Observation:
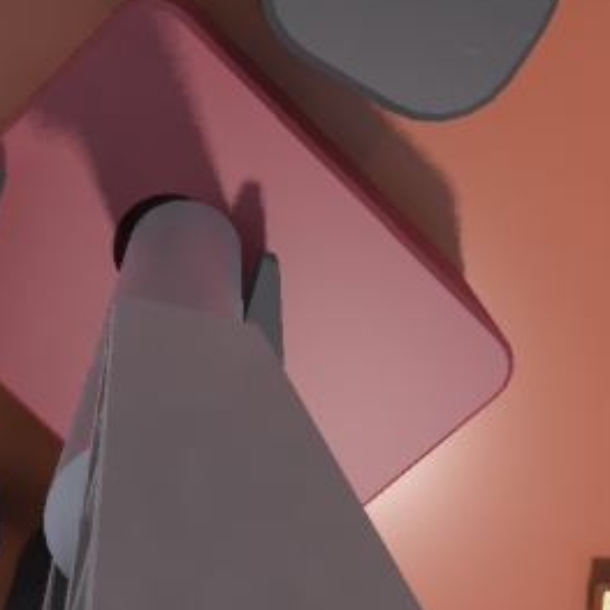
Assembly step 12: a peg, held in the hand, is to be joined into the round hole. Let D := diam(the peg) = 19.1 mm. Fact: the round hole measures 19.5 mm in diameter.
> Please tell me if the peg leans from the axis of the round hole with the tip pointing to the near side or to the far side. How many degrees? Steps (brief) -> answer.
If it were straight, the peg would be seen about 19° from end-on
It's seen about 20° from end-on
Its back end leans 20 - 19 = 1° to the far side, so its tip points to the near side
So: near side, 1°
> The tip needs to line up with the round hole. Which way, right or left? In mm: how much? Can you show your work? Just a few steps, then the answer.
Tip at (184, 254), round hole at (169, 249)
Gap along the axis ≈ 0.5 mm
Pushed straight in, it lands at (184, 253)
Its miss has a component of 15.1 px right
Scale that way ≈ 5.94 px/mm
Offset = 15.1 / 5.94 = 2.5 mm
So: left, 2.5 mm
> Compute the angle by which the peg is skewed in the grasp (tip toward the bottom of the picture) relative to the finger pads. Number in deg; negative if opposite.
-1
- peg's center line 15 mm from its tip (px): (179, 287)
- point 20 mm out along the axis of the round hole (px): (164, 292)
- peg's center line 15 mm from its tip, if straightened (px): (182, 286)
